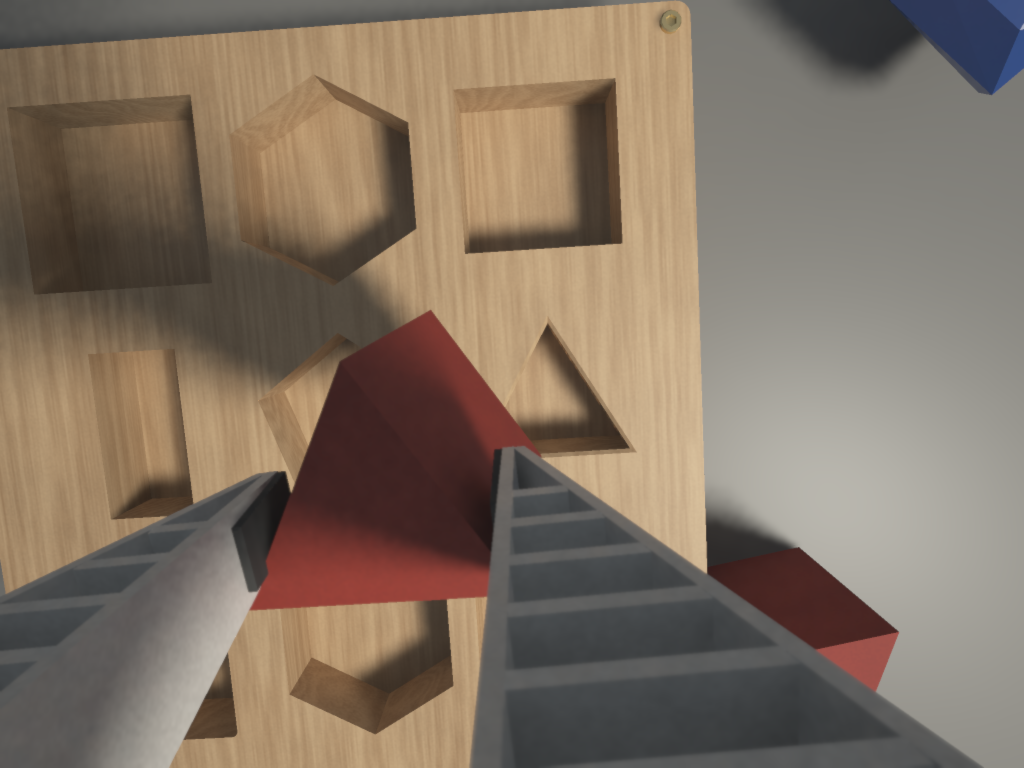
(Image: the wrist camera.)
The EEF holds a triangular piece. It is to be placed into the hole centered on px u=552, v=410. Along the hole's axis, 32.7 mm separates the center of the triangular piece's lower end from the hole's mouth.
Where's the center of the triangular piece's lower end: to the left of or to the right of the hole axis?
Left

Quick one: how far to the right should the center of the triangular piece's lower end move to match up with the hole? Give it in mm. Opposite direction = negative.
+26.5
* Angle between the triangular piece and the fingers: 6°
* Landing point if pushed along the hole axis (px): (459, 395)
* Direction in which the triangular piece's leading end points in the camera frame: [0.09, -0.23, 0.97]

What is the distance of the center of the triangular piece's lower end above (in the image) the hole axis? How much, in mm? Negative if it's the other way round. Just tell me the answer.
+4.4

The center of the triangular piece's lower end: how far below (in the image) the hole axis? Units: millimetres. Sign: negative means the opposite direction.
-4.4

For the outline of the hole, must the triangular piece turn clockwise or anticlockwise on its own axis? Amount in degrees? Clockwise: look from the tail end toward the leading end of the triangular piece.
3° clockwise
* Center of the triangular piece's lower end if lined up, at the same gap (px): (560, 432)
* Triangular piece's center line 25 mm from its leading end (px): (421, 449)
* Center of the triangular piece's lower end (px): (445, 413)

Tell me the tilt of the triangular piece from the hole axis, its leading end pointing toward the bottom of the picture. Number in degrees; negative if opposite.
-7

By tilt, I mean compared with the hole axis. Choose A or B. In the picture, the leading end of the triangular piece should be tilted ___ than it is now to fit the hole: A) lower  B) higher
A

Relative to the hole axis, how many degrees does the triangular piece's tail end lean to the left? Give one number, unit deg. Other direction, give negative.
+4

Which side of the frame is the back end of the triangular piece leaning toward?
Left
